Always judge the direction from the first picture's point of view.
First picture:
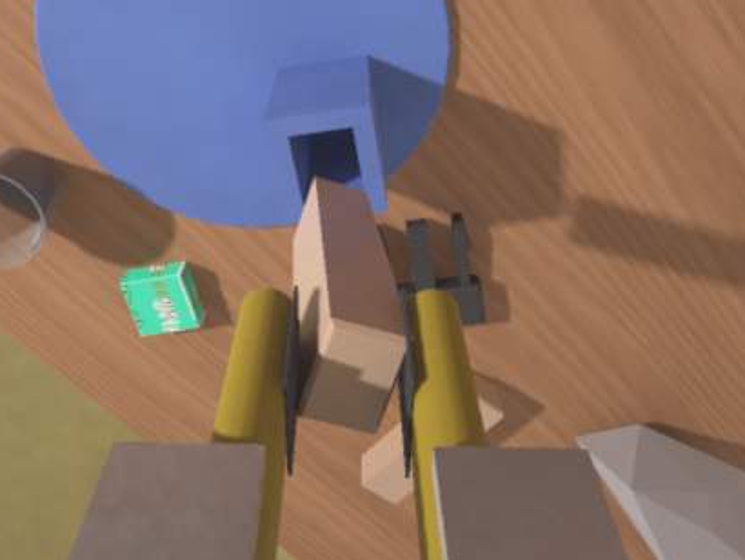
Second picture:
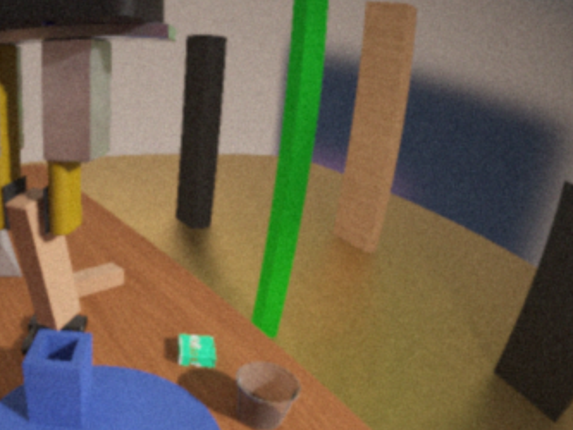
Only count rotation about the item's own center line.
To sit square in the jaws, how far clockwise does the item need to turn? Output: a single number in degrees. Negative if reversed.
-18
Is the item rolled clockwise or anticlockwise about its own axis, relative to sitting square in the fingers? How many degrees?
18 degrees clockwise
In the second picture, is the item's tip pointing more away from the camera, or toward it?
away
